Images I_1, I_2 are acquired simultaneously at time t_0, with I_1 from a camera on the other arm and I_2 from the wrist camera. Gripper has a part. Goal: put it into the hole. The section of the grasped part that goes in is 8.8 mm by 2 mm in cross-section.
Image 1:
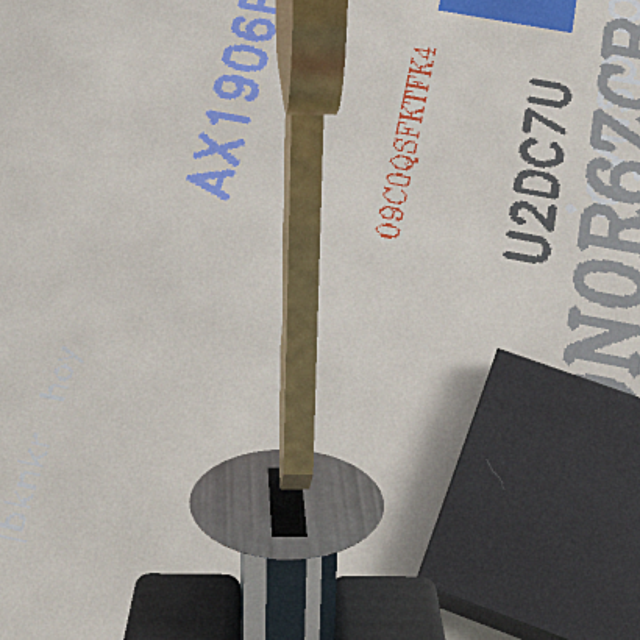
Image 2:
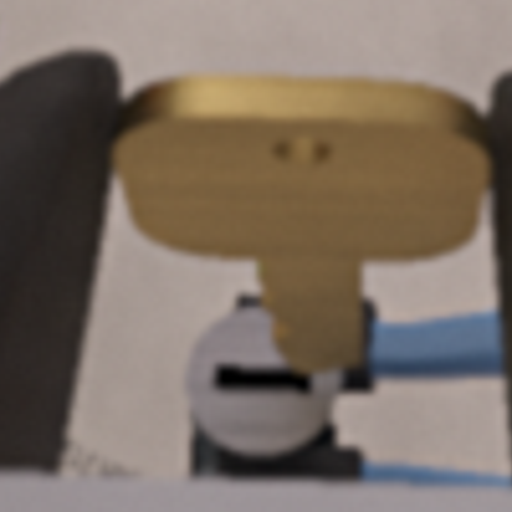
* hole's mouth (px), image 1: (286, 501)
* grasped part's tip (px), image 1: (294, 479)
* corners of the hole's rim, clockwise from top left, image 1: (267, 468), (300, 468), (307, 537), (271, 537)
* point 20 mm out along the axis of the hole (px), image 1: (291, 260)
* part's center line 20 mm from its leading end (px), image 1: (300, 218)
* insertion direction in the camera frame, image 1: [-0.02, 0.93, 0.37]
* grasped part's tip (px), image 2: (313, 362)
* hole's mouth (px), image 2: (262, 378)
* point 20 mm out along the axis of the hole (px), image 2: (262, 308)
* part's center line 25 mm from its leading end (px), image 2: (308, 264)
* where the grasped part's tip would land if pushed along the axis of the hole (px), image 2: (311, 377)
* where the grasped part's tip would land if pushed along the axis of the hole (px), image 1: (292, 537)
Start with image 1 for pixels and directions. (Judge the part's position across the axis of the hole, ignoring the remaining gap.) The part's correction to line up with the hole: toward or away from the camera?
Away
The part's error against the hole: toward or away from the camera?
Toward
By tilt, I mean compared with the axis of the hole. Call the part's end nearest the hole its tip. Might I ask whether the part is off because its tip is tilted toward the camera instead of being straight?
Yes
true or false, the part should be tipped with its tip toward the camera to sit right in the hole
false
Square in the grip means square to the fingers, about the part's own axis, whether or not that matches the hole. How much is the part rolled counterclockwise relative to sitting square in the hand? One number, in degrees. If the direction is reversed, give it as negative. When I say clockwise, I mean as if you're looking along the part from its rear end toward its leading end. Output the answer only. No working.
0.0
